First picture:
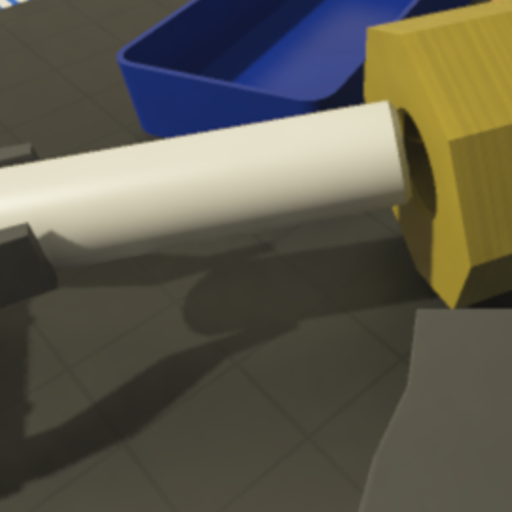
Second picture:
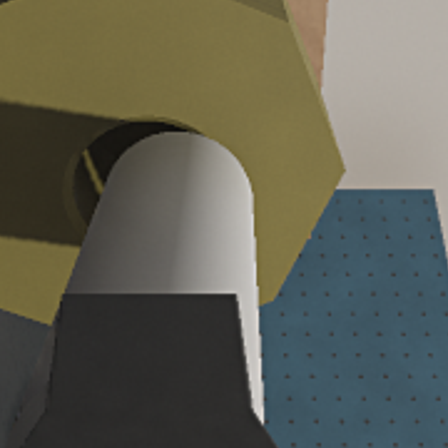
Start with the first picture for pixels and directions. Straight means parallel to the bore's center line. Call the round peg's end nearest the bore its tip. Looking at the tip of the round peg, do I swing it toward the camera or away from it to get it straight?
Away
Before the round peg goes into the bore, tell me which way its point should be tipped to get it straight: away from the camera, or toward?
Away
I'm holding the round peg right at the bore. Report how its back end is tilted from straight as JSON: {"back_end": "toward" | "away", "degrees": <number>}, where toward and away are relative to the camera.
{"back_end": "away", "degrees": 12}
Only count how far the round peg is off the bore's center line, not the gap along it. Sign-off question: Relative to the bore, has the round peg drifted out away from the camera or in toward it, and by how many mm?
In toward the camera, 4.2 mm
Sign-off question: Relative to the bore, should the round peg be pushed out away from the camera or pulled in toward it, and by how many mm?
Out away from the camera, 4.2 mm
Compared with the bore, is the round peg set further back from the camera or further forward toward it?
Further forward
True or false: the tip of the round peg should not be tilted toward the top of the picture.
False
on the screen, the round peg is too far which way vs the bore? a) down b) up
b
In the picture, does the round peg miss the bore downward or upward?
It misses upward in the picture.
